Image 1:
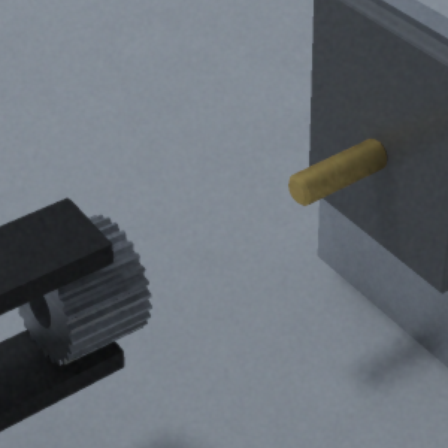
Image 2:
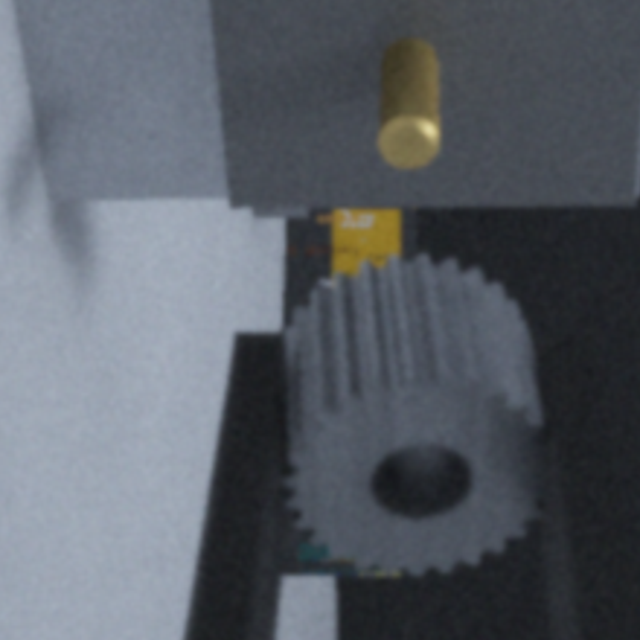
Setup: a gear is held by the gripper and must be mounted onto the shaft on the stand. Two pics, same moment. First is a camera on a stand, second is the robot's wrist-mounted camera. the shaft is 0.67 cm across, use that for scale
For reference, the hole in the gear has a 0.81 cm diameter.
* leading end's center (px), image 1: (117, 271)
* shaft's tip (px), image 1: (296, 191)
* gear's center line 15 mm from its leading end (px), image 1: (42, 304)
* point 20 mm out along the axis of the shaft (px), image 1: (210, 232)
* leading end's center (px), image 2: (404, 354)
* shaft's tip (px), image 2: (408, 146)
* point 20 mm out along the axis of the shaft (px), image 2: (408, 246)
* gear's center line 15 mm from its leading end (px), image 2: (420, 475)
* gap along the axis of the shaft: 39.1 mm
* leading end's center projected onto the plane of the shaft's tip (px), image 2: (407, 136)
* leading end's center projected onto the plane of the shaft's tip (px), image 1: (292, 189)
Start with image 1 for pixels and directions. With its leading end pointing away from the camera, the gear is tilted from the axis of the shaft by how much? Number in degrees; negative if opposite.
5.2
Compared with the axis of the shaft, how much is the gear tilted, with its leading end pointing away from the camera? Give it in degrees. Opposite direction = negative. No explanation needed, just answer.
5.2
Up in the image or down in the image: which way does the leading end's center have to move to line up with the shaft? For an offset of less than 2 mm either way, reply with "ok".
ok
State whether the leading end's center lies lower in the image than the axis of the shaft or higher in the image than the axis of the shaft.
higher
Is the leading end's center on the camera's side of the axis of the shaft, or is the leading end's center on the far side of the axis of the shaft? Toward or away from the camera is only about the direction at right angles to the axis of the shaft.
far side
